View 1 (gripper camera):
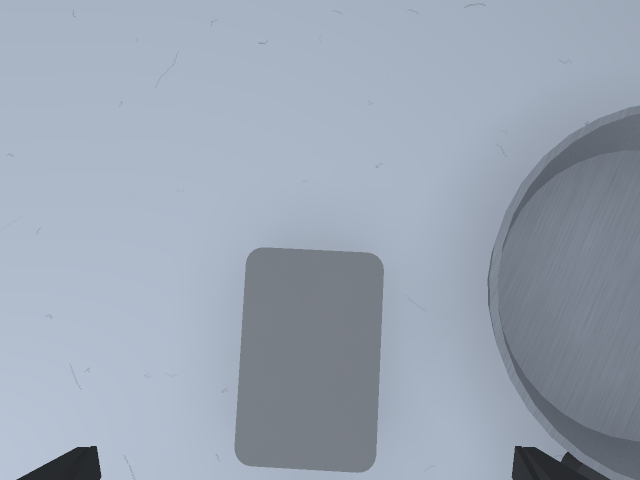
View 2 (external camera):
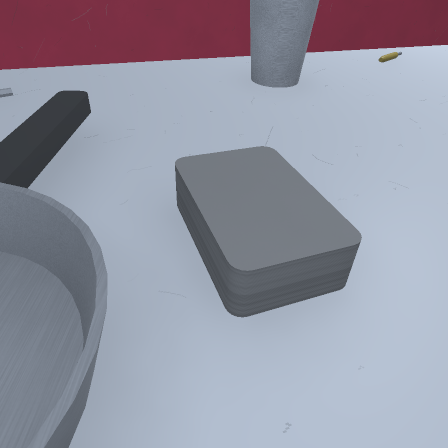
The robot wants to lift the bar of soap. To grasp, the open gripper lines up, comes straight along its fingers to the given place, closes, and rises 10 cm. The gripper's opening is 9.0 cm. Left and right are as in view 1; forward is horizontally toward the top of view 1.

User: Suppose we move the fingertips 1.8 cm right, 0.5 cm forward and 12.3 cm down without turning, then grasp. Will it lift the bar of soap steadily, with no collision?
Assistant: No.

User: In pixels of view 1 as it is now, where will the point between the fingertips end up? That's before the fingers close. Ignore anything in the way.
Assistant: (355, 354)
